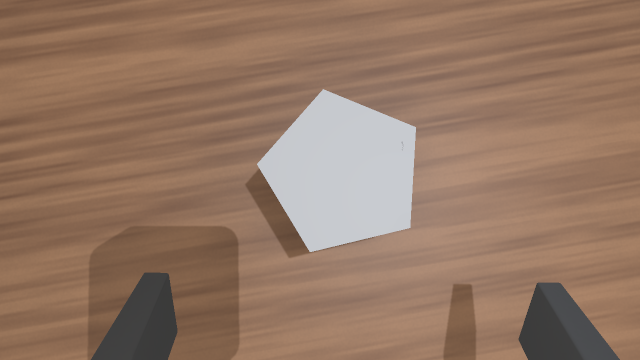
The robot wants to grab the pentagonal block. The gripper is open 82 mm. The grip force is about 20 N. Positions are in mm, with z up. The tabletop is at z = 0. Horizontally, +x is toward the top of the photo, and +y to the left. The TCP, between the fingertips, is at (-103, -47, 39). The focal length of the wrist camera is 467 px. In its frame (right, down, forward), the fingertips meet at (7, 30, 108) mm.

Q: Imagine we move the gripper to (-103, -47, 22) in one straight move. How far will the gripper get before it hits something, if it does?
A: All the way

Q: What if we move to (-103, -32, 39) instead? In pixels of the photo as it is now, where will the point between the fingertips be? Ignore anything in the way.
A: (287, 308)

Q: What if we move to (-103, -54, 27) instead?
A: (374, 301)

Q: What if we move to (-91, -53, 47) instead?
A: (381, 255)

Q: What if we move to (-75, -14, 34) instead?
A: (212, 187)

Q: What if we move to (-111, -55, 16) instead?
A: (371, 324)
